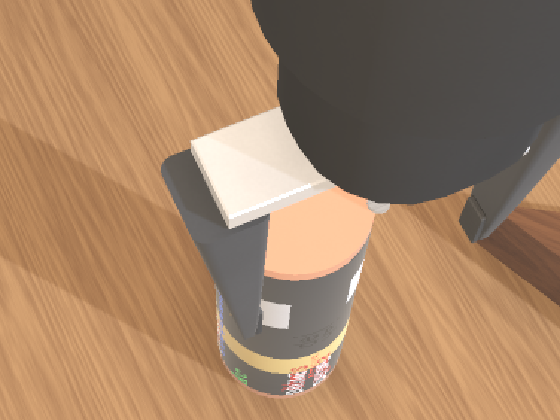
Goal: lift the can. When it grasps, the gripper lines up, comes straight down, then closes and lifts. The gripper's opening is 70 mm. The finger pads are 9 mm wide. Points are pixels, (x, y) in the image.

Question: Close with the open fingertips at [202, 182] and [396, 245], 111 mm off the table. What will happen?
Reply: It's held firmly, and lifts cleanly.
